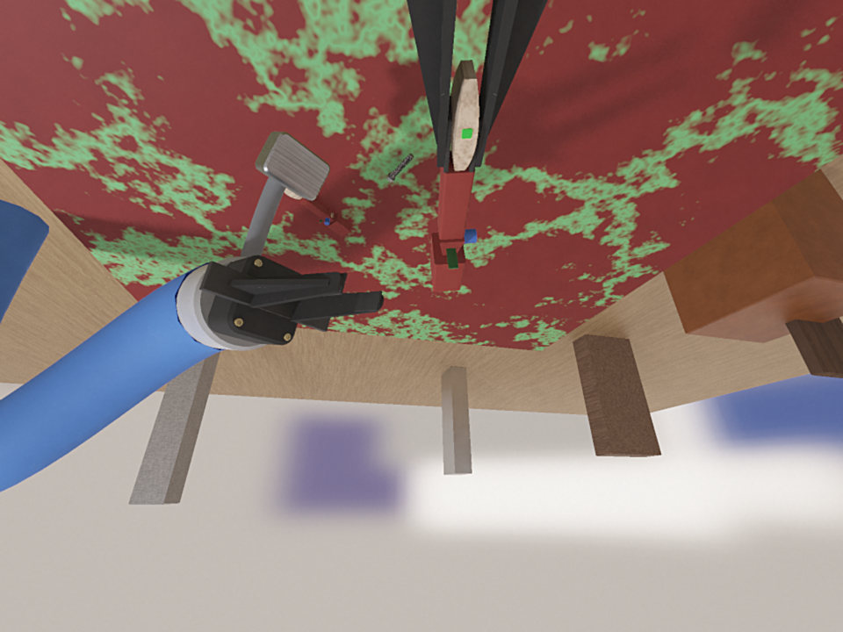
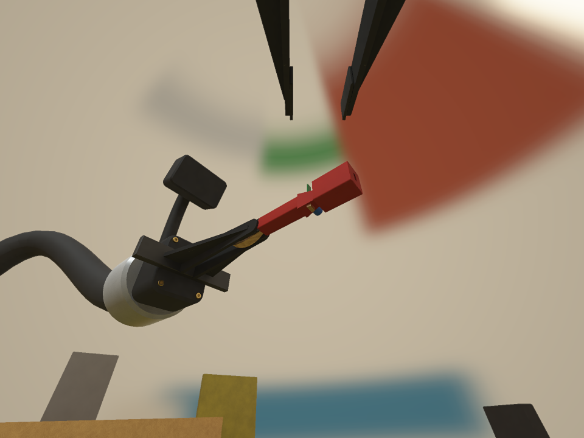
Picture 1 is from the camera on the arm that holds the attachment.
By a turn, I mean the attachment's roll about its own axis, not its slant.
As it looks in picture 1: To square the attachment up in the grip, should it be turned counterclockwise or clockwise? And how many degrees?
4° clockwise

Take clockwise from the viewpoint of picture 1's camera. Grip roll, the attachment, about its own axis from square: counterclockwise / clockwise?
Counterclockwise

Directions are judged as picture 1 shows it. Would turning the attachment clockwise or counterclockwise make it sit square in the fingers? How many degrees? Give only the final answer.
4° clockwise

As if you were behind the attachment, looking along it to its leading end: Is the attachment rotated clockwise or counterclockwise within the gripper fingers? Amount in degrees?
4° counterclockwise
